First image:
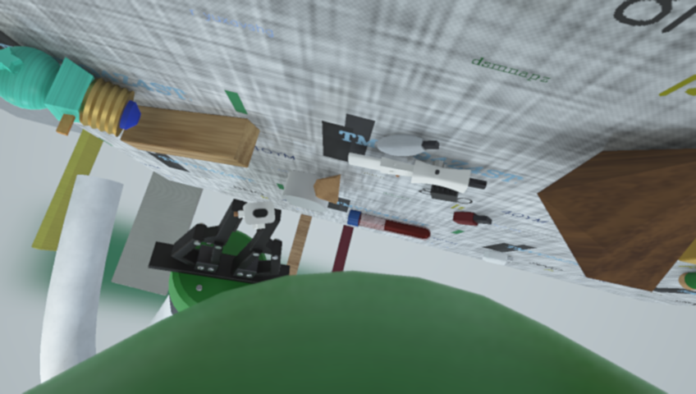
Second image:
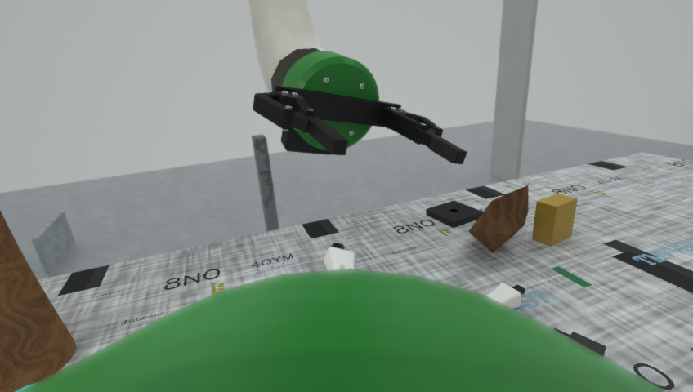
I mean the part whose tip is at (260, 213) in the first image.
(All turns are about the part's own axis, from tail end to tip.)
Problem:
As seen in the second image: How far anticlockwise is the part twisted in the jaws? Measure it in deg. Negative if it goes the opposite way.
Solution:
-18.6

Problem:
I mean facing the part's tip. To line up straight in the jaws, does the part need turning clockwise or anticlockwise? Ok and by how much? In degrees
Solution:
clockwise, 18.6°

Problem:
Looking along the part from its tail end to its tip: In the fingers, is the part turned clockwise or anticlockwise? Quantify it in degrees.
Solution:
clockwise, 18.6°

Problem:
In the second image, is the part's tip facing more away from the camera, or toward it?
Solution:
away

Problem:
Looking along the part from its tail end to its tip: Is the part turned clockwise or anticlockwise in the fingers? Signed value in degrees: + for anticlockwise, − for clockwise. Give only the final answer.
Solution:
-18.6
